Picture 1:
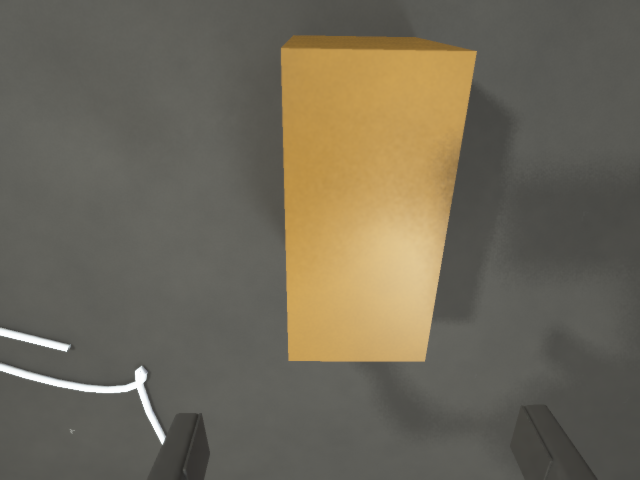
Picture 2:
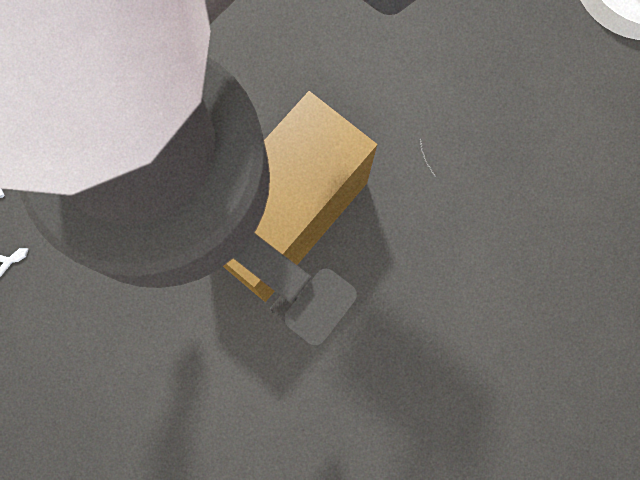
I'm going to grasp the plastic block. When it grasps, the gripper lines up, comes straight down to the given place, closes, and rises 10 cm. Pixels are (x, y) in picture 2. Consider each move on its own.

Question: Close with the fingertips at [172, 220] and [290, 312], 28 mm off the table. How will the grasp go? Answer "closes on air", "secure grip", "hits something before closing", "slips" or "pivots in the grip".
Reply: secure grip

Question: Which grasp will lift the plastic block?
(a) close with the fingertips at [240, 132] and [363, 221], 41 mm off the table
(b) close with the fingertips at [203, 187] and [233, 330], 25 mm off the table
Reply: (a)

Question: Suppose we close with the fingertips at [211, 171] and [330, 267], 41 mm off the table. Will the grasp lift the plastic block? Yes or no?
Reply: Yes

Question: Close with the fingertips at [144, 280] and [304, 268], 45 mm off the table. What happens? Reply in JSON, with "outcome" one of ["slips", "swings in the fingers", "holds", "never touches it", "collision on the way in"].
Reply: {"outcome": "slips"}

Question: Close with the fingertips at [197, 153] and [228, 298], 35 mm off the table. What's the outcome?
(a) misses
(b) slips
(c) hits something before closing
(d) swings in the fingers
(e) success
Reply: b

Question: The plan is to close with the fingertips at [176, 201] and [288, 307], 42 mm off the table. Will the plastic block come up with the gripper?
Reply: Yes

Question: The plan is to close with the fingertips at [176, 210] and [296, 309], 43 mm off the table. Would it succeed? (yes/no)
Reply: yes

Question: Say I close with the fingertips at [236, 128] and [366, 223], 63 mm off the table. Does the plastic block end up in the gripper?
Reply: Yes.
